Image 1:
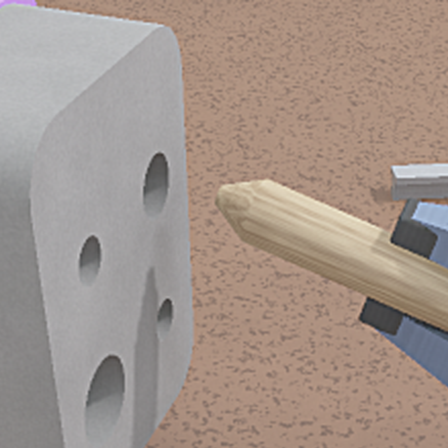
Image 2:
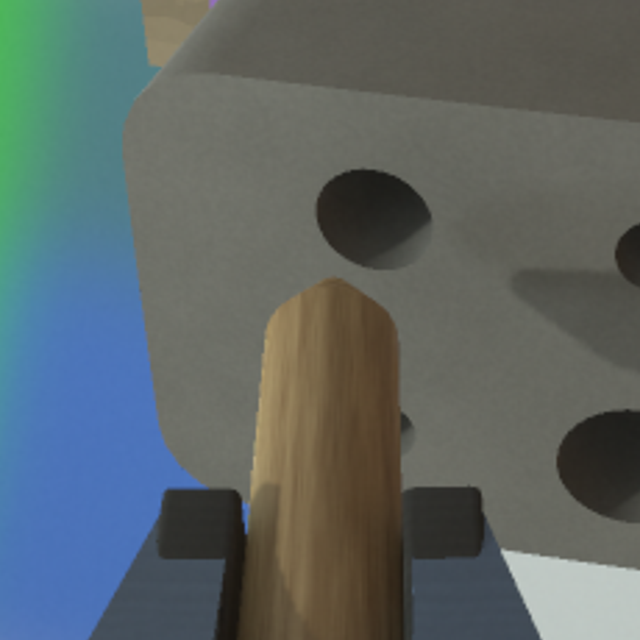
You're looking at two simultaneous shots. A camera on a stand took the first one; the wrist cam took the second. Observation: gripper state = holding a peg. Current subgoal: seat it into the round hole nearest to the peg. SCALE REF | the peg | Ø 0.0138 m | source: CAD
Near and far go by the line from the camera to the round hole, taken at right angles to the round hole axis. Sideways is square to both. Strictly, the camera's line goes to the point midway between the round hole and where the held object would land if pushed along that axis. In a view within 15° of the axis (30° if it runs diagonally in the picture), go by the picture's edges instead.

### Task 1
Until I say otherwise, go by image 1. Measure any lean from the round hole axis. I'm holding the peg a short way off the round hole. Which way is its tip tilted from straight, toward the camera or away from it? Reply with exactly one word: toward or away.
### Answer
toward
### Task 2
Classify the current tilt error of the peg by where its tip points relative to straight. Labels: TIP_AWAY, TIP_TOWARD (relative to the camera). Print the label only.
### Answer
TIP_TOWARD
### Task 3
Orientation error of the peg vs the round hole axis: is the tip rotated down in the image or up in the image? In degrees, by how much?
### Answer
Up, 13°
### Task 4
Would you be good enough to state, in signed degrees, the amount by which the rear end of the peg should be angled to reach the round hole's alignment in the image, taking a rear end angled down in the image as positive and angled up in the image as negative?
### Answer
-13°
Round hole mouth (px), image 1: [156, 186]
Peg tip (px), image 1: [218, 194]
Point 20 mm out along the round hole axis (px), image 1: [246, 202]
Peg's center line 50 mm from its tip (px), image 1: [438, 290]
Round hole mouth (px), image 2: [373, 220]
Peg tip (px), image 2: [333, 292]
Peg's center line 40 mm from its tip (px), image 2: [323, 567]
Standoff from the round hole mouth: 14.1 mm
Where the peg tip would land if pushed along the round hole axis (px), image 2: [368, 221]
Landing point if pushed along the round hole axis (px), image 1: [155, 184]
